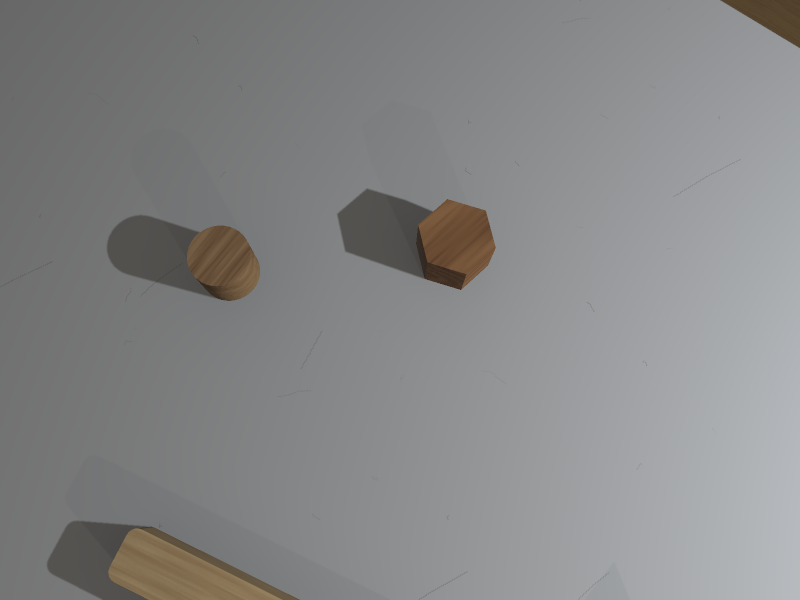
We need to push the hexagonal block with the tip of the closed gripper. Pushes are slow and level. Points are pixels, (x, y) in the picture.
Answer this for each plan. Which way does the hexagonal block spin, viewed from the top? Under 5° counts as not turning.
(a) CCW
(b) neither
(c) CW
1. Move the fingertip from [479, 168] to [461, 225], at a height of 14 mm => b
